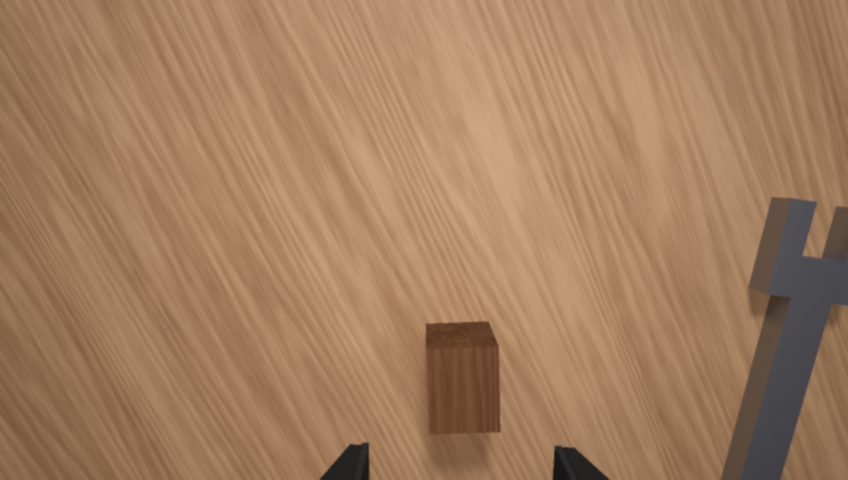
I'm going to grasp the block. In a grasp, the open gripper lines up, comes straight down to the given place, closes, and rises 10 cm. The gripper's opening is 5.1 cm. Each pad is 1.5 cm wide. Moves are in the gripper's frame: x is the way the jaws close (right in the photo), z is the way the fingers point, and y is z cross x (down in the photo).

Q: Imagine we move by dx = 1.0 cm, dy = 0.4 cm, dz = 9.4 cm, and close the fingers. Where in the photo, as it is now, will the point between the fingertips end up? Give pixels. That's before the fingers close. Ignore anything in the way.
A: [466, 347]

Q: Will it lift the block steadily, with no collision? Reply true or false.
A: true

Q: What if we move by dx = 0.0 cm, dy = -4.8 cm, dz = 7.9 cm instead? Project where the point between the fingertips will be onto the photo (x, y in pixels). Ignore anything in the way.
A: [449, 249]

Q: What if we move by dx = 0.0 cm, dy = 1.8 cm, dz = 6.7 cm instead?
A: [448, 404]

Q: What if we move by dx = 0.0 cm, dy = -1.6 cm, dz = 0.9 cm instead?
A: [459, 399]

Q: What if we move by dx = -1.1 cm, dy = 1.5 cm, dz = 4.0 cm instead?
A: [423, 433]

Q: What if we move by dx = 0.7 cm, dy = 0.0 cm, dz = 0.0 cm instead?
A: [486, 468]

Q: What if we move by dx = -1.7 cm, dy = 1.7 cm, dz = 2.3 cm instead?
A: [403, 467]
